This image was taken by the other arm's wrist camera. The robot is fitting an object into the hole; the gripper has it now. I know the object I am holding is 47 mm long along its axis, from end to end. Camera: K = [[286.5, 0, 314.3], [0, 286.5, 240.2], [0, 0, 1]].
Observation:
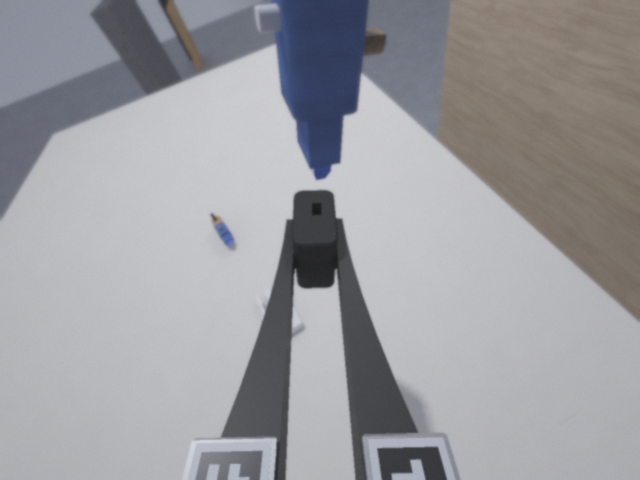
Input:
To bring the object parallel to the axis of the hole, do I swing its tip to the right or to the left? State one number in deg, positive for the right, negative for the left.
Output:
0

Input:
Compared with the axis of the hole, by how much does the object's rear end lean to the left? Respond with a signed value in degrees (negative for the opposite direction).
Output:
0

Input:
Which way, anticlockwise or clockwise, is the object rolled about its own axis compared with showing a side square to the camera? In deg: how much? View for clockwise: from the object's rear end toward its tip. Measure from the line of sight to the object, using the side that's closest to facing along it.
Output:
Anticlockwise, 16 degrees

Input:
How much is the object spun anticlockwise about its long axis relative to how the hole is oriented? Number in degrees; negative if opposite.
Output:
15

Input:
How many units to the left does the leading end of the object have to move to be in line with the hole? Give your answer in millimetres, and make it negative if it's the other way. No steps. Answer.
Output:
0.5

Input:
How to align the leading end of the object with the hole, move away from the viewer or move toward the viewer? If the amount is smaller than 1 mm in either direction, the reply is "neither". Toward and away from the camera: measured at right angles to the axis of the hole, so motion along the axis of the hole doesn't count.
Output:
Away

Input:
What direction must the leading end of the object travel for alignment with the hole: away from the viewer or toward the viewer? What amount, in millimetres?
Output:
Away, 31.7 mm

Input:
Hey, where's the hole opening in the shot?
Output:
(316, 209)

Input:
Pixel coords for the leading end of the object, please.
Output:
(318, 174)

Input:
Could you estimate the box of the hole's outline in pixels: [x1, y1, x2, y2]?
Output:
[311, 203, 321, 215]

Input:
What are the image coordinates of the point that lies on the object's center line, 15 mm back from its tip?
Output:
(317, 97)

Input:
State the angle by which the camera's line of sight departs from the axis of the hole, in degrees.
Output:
46 degrees

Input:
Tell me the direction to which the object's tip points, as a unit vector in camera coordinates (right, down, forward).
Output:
[0.02, 0.63, 0.77]

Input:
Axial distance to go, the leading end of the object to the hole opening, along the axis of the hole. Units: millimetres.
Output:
40.6 mm

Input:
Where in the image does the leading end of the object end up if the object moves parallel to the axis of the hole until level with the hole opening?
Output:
(318, 281)

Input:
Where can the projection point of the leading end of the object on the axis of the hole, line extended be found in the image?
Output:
(315, 100)

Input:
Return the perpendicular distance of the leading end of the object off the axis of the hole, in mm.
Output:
31.7 mm
